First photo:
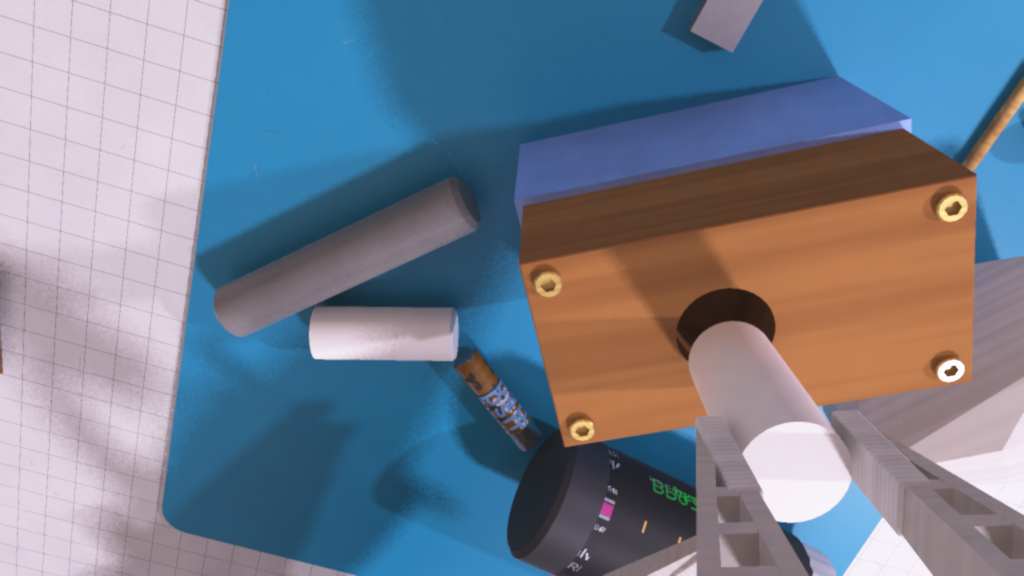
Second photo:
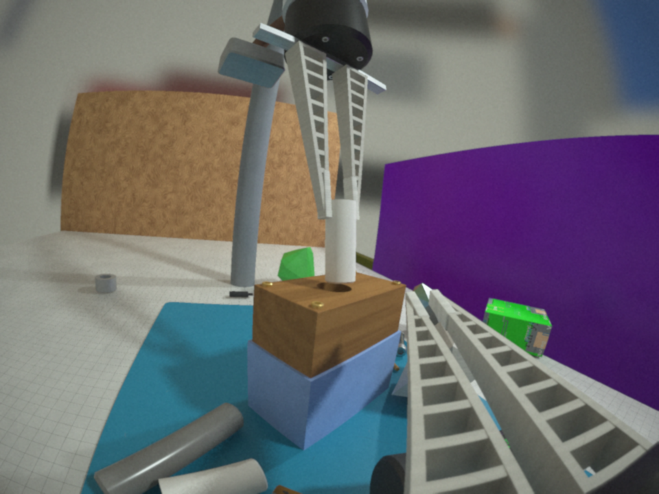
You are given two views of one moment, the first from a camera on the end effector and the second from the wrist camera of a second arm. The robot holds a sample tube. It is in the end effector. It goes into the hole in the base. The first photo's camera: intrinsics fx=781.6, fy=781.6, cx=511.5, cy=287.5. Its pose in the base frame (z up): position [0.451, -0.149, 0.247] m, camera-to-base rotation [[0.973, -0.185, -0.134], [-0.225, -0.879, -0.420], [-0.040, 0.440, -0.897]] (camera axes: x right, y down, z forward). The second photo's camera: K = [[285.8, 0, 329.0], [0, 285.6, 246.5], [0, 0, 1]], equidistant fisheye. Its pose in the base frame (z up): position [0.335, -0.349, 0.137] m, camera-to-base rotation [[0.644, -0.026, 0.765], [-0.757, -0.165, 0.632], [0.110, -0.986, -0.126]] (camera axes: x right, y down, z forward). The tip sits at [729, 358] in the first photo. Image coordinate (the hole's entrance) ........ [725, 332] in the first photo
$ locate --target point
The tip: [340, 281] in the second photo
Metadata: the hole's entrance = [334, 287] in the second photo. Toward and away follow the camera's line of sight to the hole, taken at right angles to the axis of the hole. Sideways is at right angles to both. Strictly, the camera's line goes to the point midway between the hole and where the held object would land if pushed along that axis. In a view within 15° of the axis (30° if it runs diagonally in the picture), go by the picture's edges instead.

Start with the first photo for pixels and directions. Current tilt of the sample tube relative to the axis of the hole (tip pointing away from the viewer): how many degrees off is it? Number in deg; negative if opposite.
8

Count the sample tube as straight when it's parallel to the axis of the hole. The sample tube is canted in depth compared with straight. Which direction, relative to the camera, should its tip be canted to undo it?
Toward the camera

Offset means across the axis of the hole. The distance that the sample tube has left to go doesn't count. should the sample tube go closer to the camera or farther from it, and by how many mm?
closer to the camera, 4.1 mm

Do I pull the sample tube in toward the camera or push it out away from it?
Pull it in toward the camera, 4.1 mm.
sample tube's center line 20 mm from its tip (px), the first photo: [751, 397]
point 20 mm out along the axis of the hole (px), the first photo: [745, 380]
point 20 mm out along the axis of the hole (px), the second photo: [337, 255]
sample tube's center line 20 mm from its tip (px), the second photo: [340, 249]
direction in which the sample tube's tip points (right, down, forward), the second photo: [-0.01, 1.00, 0.01]
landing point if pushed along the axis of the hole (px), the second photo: [339, 288]
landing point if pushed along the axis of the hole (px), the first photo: [725, 348]

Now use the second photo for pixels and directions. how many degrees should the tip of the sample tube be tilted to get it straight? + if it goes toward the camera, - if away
-6°

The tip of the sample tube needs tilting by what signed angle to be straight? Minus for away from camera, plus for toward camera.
-6°

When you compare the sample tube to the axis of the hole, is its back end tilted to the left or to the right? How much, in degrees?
6° left

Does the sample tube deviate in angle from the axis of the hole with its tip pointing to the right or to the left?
right
